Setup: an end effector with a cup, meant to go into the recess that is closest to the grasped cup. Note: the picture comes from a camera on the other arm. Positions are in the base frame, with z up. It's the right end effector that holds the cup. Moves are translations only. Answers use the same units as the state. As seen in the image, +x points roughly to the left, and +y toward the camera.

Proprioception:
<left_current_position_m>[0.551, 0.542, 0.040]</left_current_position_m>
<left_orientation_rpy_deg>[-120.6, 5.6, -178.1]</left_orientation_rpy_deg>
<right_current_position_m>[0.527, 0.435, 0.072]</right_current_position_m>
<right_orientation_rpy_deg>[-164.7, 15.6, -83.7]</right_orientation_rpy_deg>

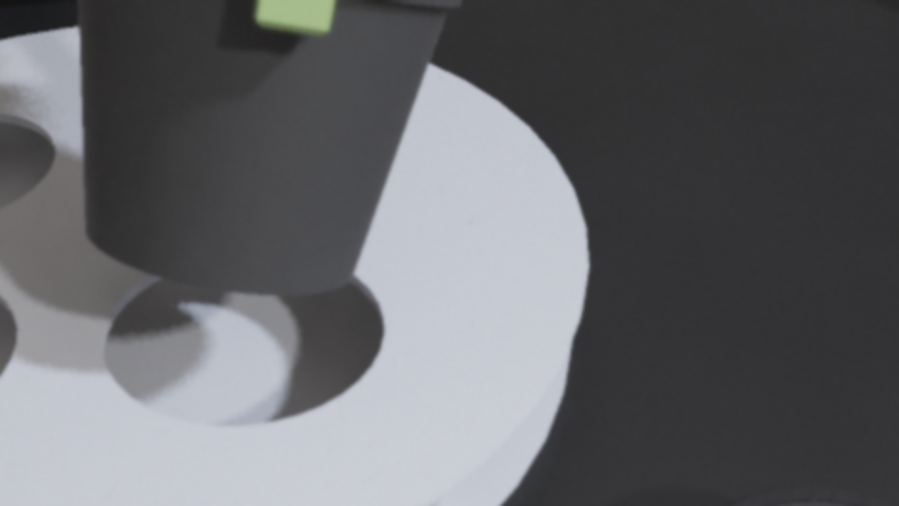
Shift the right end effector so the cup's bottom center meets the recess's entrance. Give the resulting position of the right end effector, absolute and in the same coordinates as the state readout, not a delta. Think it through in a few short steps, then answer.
Now at [0.527, 0.435, 0.072]
Move by [-0.003, 0.003, -0.016]
x: 0.527 - 0.003 = 0.524
y: 0.435 + 0.003 = 0.438
z: 0.072 - 0.016 = 0.056
=> [0.524, 0.438, 0.056]
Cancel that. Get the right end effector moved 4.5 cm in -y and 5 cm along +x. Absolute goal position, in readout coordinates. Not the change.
[0.577, 0.390, 0.072]
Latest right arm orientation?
[-164.7, 15.6, -83.7]
